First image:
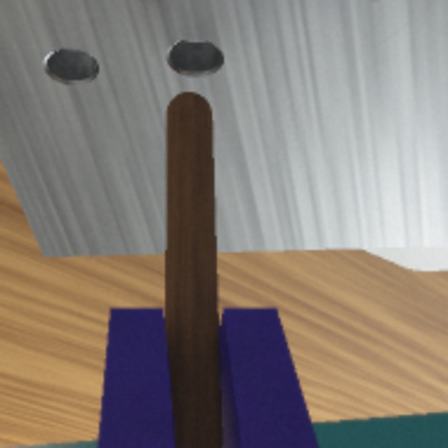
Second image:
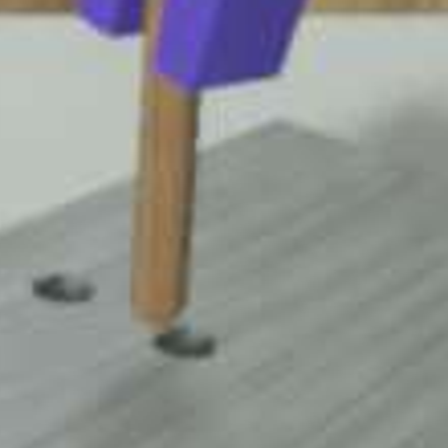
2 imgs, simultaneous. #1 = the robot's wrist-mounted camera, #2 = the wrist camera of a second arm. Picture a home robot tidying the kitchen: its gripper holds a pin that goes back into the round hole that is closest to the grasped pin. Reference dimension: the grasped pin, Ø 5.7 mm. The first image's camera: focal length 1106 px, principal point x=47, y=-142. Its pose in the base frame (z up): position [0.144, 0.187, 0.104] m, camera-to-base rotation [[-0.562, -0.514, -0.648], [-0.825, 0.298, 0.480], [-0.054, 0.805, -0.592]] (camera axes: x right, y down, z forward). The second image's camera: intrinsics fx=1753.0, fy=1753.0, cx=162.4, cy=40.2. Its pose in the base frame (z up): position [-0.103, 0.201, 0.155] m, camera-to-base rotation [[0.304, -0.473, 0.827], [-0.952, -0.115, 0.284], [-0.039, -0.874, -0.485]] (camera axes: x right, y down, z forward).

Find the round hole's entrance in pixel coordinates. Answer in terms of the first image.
x=194, y=58
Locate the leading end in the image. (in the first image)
x=189, y=95
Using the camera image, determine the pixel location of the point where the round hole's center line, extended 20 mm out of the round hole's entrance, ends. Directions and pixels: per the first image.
x=192, y=197
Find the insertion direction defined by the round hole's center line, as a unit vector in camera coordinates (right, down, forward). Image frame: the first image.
[0.12, -0.63, 0.77]
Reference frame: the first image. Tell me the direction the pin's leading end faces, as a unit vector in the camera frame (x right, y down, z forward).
[0.08, -0.72, 0.69]
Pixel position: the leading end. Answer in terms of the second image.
x=157, y=321
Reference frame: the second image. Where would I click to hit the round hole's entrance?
x=184, y=341
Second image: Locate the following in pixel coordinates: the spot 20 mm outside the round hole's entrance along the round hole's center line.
x=208, y=158
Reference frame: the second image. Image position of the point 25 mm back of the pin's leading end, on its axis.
x=171, y=95
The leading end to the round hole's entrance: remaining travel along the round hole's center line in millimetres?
2.9 mm
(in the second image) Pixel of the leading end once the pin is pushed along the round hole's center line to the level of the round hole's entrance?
x=154, y=348
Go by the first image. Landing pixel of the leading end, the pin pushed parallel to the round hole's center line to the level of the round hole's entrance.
x=189, y=77
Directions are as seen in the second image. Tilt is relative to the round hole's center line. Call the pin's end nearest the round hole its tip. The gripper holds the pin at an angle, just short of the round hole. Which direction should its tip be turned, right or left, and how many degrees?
Left, 3 degrees
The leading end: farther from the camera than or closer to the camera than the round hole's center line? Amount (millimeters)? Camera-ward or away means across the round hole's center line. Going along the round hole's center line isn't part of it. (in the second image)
closer, 2.3 mm
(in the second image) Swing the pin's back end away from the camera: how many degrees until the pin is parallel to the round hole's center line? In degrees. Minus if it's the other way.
+6
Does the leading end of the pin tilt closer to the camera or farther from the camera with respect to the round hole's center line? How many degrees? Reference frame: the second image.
farther, 6°
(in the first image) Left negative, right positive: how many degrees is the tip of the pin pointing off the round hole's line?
-2°
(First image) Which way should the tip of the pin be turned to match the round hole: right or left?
Right
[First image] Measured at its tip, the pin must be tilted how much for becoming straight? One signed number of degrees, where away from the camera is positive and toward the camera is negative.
+7°
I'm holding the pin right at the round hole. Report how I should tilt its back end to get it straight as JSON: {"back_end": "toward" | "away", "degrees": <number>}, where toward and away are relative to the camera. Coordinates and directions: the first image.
{"back_end": "toward", "degrees": 7}
